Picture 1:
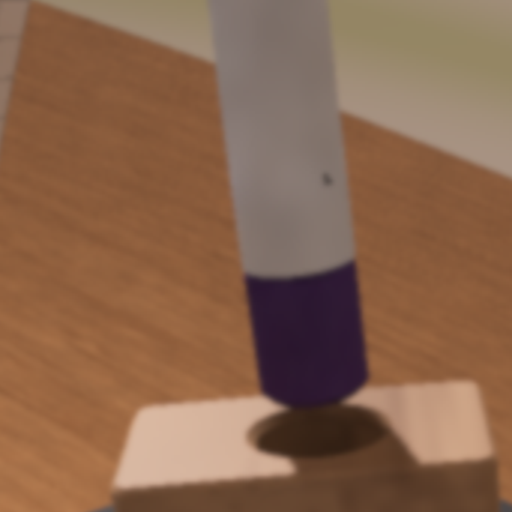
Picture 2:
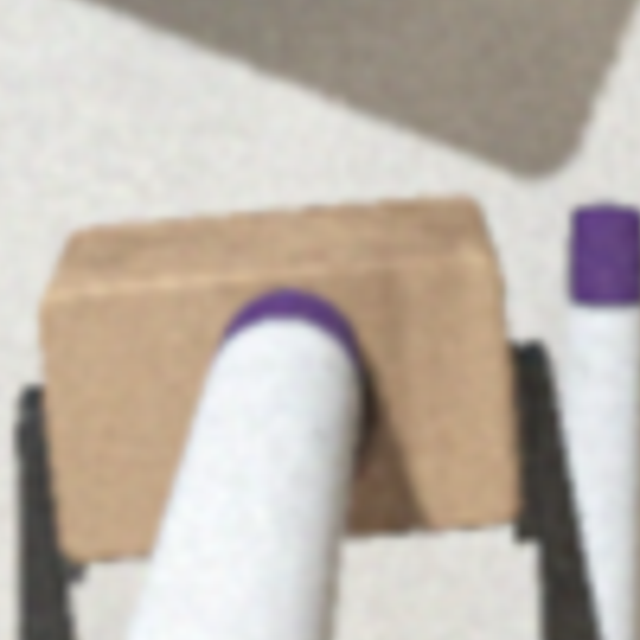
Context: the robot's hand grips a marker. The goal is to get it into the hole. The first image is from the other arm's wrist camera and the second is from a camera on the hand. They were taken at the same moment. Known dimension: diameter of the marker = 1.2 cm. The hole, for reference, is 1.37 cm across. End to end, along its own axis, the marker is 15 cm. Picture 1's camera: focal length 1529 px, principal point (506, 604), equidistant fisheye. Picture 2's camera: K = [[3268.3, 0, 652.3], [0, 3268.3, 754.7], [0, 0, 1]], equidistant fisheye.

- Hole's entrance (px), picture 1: (318, 429)
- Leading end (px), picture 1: (315, 391)
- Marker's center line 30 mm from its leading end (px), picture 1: (281, 121)
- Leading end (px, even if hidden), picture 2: (290, 357)
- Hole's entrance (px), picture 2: (297, 410)
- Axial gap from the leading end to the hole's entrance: 2 mm
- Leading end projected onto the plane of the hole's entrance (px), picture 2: (290, 351)
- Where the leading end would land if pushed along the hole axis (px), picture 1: (317, 412)

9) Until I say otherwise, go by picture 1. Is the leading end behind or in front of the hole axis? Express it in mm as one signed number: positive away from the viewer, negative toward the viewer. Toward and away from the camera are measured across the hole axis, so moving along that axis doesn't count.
5

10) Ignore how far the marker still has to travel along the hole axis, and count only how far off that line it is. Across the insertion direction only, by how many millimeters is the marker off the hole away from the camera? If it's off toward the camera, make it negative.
+5 mm

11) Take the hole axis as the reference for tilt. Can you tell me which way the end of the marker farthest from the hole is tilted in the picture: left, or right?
Left

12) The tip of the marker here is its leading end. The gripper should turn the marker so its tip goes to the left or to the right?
So the tip goes to the left.

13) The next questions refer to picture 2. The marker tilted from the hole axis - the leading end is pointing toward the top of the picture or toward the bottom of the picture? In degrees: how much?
0°
